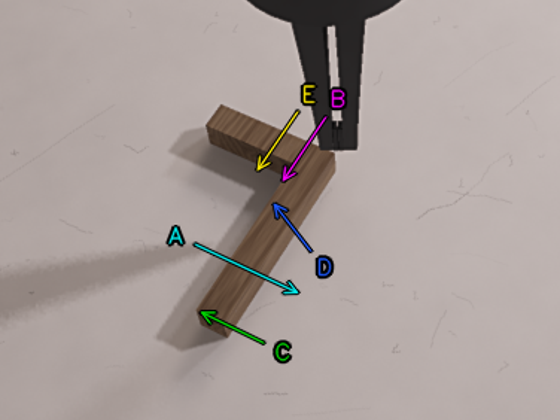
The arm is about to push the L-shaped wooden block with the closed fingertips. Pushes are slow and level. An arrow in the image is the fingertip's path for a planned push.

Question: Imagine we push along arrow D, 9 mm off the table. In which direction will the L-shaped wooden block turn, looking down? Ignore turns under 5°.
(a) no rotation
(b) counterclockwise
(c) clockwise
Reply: a
